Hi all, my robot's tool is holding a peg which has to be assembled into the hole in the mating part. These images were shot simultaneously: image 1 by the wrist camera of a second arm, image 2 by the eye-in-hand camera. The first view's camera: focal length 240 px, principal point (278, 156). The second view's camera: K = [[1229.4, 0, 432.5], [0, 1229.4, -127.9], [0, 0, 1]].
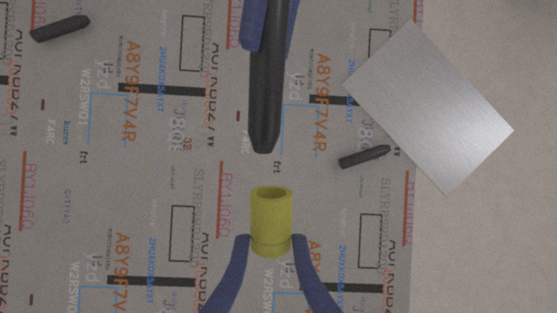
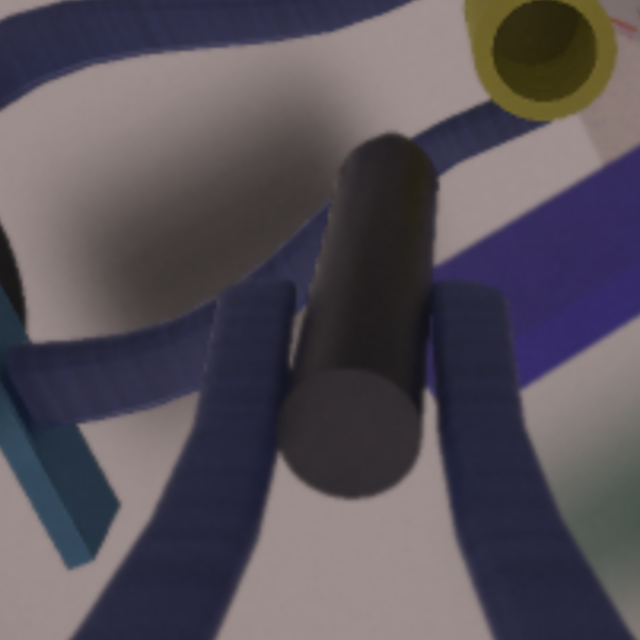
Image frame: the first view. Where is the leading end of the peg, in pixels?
(263, 151)
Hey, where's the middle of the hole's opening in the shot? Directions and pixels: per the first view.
(271, 192)
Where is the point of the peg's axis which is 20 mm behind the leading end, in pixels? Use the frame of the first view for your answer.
(265, 94)
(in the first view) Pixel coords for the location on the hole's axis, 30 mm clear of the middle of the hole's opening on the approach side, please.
(271, 129)
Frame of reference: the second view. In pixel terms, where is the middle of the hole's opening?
(544, 50)
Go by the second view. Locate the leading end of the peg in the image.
(392, 158)
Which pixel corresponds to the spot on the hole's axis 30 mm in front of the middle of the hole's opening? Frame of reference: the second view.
(573, 116)
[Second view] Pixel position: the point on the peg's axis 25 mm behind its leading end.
(375, 264)
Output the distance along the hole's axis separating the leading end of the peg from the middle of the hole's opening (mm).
25
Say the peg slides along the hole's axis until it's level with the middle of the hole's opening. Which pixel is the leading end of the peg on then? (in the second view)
(394, 98)
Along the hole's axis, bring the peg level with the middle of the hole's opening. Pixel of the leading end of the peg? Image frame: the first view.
(263, 213)
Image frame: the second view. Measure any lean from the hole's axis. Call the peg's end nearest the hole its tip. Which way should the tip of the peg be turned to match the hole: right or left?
Left
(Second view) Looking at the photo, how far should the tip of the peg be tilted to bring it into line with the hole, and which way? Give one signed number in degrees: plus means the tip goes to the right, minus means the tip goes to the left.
-4°
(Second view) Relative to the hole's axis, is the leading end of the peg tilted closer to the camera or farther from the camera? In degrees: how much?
4° closer
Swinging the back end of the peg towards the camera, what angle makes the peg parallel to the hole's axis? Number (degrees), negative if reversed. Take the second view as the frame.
+4
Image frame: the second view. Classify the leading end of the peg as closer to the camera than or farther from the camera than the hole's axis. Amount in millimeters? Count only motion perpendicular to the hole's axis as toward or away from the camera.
3 mm farther
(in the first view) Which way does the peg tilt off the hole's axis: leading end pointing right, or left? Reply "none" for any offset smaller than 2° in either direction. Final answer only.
Left
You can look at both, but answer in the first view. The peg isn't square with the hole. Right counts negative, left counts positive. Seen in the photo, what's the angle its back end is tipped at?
-3°
